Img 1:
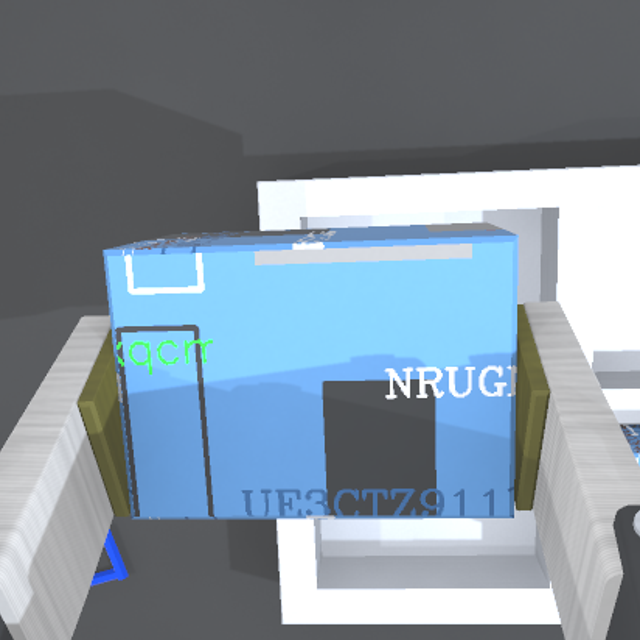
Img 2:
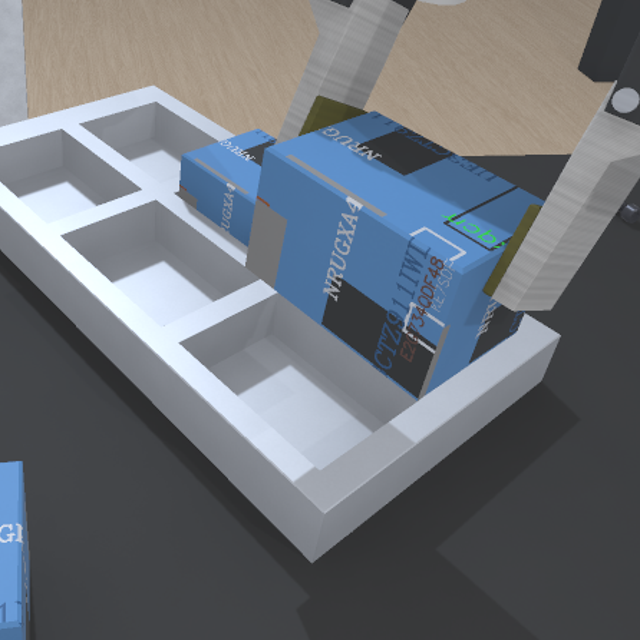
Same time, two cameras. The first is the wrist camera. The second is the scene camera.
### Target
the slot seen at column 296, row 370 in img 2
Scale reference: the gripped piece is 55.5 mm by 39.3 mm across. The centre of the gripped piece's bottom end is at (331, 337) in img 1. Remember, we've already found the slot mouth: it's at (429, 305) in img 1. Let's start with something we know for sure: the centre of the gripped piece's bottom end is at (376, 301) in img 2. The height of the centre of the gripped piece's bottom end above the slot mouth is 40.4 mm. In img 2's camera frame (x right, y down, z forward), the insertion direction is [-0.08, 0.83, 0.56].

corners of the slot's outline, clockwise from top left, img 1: (300, 217), (559, 207), (554, 390), (308, 396)
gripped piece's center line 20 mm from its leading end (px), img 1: (322, 361)
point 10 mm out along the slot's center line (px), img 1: (432, 311)
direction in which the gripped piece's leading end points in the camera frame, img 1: [0.09, -0.23, 0.97]
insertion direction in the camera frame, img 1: [0.07, -0.21, 0.97]
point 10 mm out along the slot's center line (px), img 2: (301, 345)
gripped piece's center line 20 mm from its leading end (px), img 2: (395, 236)
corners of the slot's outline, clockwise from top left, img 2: (178, 342), (278, 292), (421, 399), (319, 470)
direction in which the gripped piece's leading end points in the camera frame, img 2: [-0.10, 0.82, 0.56]
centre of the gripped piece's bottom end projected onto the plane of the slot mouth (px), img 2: (348, 413)
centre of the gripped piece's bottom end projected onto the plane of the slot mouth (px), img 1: (341, 307)

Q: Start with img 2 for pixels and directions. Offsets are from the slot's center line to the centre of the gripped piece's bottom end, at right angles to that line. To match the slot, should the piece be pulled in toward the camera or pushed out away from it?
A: Pushed out

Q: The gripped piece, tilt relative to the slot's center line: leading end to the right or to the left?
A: left

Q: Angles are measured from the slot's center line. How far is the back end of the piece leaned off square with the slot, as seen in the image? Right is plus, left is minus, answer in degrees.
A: 2°

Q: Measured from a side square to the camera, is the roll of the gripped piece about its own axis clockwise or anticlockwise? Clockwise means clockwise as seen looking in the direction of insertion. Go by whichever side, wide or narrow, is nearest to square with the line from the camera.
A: clockwise

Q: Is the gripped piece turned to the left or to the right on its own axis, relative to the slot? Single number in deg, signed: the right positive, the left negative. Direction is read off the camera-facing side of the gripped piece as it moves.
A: 0

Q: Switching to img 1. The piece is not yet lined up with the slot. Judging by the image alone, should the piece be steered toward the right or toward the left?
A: Toward the right

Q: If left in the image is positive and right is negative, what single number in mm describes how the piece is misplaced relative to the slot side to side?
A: +20.3 mm
